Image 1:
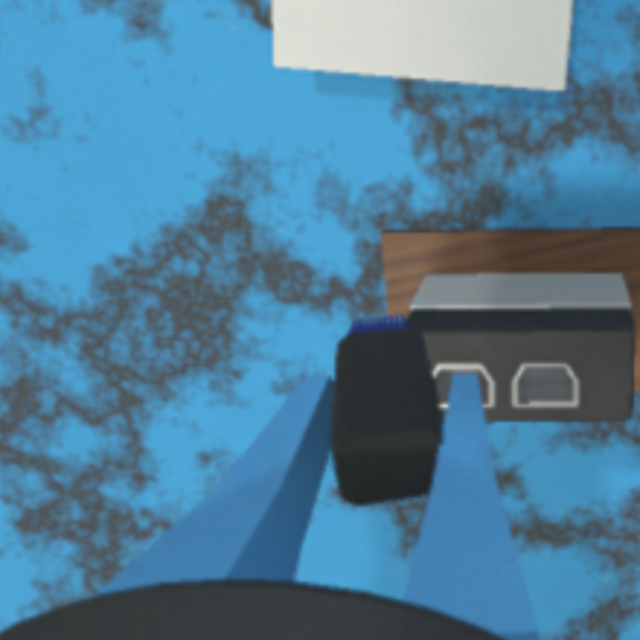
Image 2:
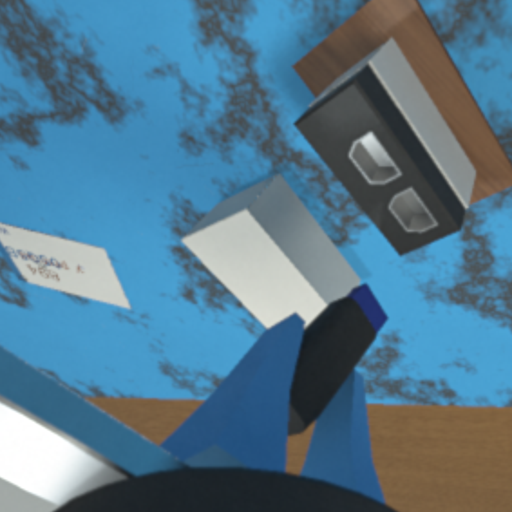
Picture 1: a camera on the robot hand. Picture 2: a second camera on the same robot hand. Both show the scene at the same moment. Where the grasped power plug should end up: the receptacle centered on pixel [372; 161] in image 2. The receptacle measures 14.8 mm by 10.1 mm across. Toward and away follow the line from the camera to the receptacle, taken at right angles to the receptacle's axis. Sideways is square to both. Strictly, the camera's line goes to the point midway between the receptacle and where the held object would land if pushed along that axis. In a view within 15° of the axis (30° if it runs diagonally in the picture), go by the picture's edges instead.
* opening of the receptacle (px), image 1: x=545, y=385
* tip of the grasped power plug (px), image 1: x=380, y=338
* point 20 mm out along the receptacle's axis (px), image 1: x=544, y=425
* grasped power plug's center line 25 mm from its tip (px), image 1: x=384, y=390
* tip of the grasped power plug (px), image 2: x=367, y=304
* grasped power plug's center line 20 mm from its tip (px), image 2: x=338, y=338
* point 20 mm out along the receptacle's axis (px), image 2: x=353, y=194
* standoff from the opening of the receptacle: 0.022 m
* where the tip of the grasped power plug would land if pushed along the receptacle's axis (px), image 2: x=383, y=263
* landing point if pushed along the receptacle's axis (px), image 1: x=400, y=303
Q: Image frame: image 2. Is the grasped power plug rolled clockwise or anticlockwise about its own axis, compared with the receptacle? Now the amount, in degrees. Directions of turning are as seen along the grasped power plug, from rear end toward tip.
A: 0°
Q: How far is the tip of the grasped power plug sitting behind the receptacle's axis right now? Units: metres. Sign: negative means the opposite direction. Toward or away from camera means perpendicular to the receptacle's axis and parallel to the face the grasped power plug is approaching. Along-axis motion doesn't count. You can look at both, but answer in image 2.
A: +0.037
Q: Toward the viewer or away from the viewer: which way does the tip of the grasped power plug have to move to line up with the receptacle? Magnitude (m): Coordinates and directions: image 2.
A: 0.037 m toward
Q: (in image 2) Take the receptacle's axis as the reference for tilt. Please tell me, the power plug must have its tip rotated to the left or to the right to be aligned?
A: To the left.
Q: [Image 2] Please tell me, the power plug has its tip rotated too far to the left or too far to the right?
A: Too far to the right.
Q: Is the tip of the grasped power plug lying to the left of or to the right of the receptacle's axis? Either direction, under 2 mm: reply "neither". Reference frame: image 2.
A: right
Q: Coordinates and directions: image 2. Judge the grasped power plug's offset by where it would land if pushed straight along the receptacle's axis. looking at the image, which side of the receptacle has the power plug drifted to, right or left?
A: right
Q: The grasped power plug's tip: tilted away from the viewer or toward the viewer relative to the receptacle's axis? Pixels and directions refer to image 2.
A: away
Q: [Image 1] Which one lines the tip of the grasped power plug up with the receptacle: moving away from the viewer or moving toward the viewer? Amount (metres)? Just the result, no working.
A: 0.013 m away
